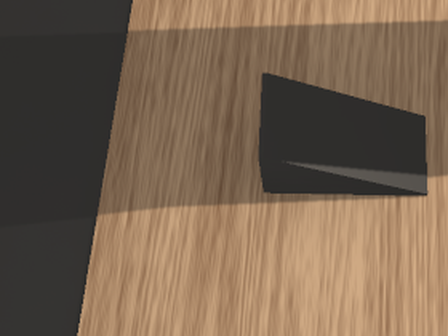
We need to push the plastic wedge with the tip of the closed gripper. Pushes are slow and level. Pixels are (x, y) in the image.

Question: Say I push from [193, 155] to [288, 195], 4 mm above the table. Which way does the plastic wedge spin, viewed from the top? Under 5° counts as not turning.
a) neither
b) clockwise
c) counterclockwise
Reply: c
